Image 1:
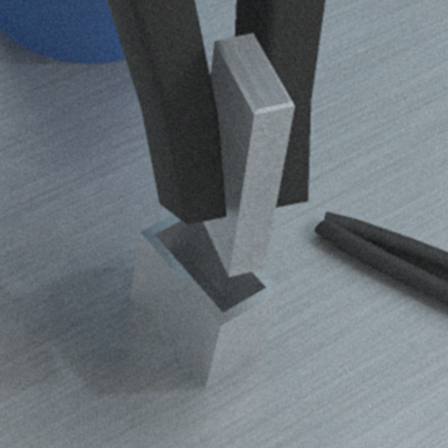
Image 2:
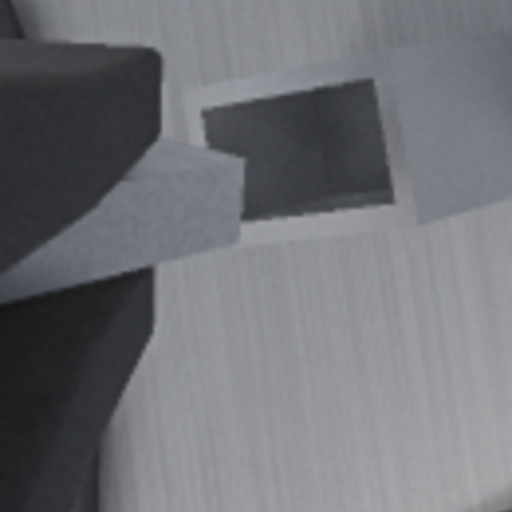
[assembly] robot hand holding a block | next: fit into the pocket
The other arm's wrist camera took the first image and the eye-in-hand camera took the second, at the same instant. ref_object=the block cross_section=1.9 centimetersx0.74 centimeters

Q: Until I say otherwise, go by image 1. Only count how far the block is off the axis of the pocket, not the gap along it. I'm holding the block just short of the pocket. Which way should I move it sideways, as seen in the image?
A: Left.

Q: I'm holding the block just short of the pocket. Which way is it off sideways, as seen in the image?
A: Right.

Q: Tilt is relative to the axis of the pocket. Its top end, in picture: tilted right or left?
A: left

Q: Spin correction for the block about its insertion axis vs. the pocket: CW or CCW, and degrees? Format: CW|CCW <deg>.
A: CCW 18

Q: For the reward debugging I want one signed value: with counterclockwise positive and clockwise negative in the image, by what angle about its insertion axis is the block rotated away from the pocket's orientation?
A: -18°

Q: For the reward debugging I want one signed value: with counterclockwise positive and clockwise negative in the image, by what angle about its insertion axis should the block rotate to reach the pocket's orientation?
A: 18°

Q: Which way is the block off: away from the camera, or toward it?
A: toward

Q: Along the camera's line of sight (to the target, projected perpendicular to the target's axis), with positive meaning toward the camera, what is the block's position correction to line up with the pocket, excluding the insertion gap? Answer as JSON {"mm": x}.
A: {"mm": -2.5}

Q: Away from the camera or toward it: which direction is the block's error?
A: Toward the camera.
